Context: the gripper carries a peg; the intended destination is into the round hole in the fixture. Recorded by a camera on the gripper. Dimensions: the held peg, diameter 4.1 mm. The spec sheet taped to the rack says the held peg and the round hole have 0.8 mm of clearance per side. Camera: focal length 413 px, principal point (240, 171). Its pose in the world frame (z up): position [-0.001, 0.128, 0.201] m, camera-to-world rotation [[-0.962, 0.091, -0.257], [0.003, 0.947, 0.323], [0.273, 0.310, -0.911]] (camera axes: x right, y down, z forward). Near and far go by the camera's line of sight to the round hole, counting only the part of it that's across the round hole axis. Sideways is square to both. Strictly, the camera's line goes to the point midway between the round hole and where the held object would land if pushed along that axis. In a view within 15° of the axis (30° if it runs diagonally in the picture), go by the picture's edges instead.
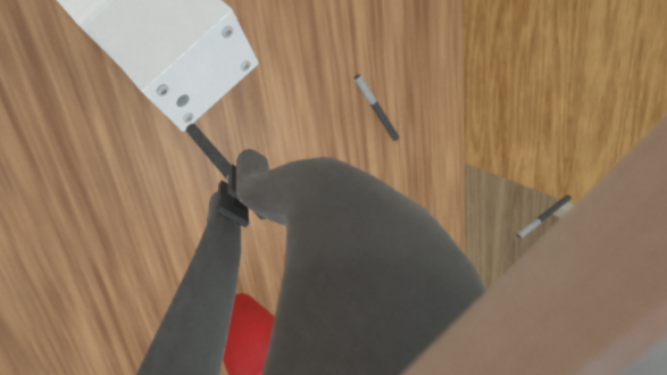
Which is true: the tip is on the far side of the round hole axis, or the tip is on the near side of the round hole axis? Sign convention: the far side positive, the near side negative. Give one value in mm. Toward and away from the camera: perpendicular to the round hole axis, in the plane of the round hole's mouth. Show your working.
Tip at (190, 127), round hole at (182, 100)
Gap along the axis ≈ 14.3 mm
Pushed straight in, it lands at (169, 103)
Its miss has a component of 6.6 px to the near side
Scale that way ≈ 1.85 px/mm
Offset = 6.6 / 1.85 = 3.6 mm
So: -3.6
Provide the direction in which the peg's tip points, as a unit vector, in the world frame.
[0.30, -0.36, -0.88]
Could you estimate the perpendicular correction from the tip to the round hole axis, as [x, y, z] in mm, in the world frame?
[-5.2, -0.5, -2.2]
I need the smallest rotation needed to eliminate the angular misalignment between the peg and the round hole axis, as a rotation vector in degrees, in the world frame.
[-7, -6, 0]
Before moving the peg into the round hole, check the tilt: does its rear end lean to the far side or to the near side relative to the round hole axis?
Near side
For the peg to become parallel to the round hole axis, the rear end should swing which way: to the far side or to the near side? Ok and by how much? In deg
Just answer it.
Far side, 9°
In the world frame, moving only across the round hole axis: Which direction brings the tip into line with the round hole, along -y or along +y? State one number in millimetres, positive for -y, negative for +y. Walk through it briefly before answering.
Move right ≈ 4.4 mm, along [-0.78, -0.63, -0.01]
Move to the far side ≈ 3.6 mm, along [-0.50, 0.63, -0.60]
y: 4.4 × -0.63 + 3.6 × 0.63 = -0.5 mm
So: 0.5
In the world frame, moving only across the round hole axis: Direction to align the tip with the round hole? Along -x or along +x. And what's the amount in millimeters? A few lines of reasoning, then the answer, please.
Move right ≈ 4.4 mm, along [-0.78, -0.63, -0.01]
Move to the far side ≈ 3.6 mm, along [-0.50, 0.63, -0.60]
x: 4.4 × -0.78 + 3.6 × -0.5 = -5.2 mm
So: -x, 5.2 mm
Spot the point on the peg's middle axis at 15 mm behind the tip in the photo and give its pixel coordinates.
(211, 151)
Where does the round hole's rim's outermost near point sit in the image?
(179, 96)
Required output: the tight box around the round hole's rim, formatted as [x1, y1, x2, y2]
[176, 94, 189, 107]
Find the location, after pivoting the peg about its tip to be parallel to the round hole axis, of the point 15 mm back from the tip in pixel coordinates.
(214, 154)
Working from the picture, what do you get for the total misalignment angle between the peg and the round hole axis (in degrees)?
9°
